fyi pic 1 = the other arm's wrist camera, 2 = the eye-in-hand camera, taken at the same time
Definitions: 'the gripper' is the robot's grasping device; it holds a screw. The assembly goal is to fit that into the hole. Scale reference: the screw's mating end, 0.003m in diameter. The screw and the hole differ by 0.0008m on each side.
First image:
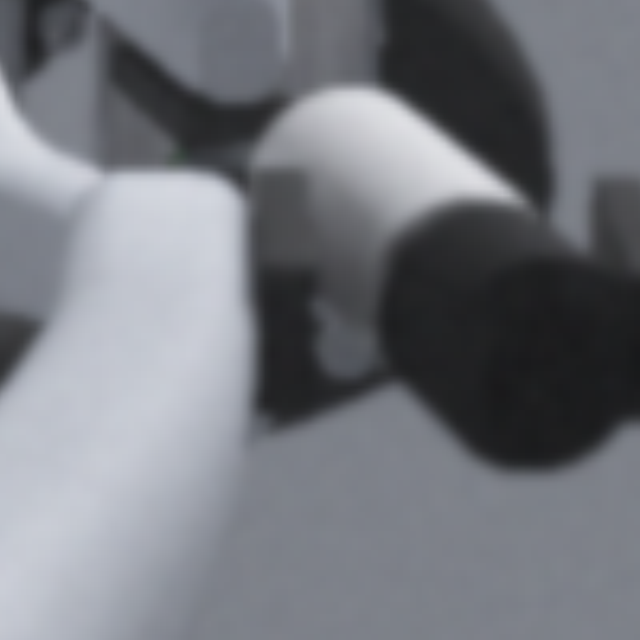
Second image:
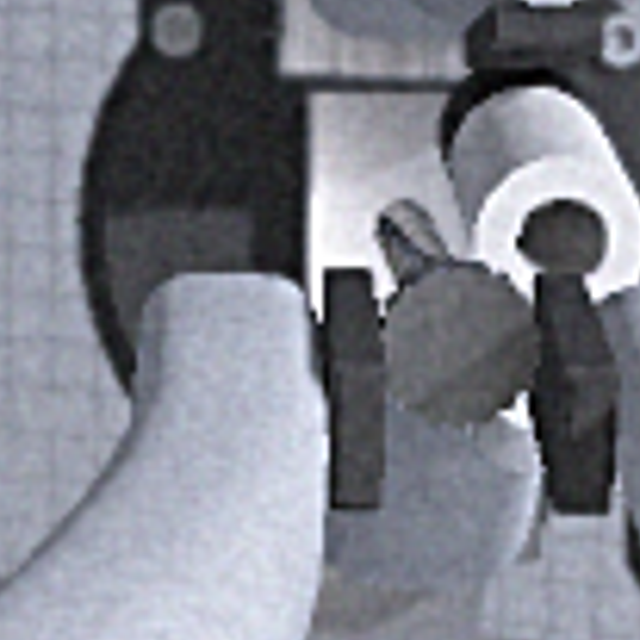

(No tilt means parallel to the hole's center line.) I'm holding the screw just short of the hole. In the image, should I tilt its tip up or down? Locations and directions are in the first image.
Up

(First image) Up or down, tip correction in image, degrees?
Up 2°

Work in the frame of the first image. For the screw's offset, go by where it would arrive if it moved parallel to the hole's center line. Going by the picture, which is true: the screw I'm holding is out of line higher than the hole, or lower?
lower

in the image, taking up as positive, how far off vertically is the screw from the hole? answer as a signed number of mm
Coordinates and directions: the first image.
-8.1 mm

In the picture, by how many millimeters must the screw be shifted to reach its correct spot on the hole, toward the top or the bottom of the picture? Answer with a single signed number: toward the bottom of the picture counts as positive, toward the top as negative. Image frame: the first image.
-8.1 mm

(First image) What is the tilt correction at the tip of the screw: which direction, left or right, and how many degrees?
Right, 2°
